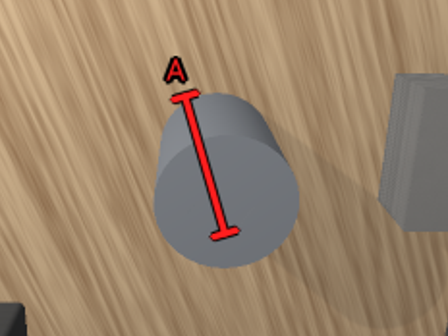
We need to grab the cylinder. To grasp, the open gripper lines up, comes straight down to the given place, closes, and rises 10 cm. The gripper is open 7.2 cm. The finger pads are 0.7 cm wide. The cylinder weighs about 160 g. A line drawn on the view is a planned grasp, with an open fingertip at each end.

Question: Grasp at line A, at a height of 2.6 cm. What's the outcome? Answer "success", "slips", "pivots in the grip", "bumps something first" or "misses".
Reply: success
